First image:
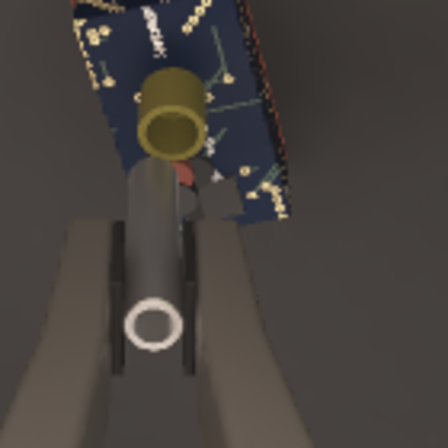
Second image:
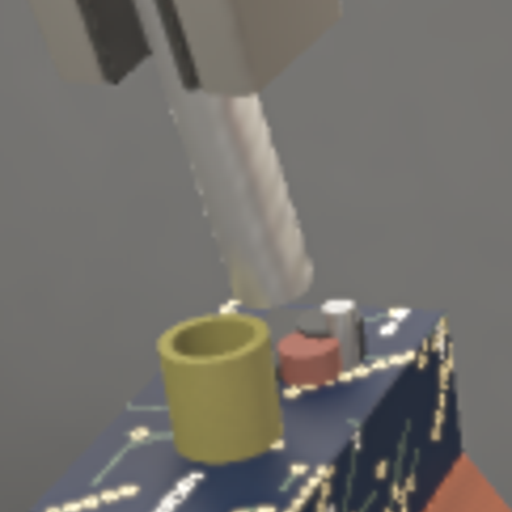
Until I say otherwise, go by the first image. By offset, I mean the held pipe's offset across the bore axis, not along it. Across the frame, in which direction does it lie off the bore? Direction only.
left
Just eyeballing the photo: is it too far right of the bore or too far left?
It's too far left.
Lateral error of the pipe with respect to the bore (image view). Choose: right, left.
Left
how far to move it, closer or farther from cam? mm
closer, 7.3 mm
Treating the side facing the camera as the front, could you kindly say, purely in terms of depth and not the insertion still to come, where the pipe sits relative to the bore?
Behind it
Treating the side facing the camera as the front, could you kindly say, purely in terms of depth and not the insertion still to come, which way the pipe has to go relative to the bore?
Toward the front
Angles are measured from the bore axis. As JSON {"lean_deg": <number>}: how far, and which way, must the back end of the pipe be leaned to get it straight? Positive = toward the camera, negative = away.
{"lean_deg": -11}
